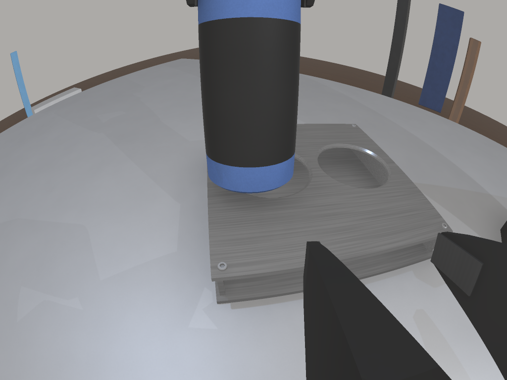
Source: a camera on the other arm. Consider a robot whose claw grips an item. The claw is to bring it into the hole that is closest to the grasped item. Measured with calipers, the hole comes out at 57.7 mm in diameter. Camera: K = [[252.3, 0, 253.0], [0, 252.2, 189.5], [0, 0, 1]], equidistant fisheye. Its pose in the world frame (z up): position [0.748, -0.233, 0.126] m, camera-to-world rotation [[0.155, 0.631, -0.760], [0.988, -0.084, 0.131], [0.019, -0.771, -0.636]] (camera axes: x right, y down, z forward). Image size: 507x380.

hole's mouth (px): (268, 168)
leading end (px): (250, 172)
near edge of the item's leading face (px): (248, 193)
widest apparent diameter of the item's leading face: 78 px
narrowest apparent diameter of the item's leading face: 36 px
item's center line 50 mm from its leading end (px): (249, 90)
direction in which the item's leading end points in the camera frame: [0.00, 0.86, 0.52]
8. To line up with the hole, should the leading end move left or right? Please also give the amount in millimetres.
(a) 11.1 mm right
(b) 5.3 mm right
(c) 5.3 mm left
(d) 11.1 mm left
a
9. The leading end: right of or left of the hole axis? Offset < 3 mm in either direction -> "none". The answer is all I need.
left
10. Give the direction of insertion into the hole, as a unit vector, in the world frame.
[0.00, 0.00, -1.00]
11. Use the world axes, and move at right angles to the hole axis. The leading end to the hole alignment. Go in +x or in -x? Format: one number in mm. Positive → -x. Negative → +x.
15.0
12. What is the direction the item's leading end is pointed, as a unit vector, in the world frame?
[0.15, 0.00, -0.99]
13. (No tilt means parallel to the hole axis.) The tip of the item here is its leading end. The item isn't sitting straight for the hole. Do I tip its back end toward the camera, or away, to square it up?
Toward
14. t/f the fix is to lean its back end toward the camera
true
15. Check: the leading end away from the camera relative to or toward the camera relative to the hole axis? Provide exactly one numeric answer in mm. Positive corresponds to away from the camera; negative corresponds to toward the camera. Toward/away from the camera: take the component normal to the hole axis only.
-17.6
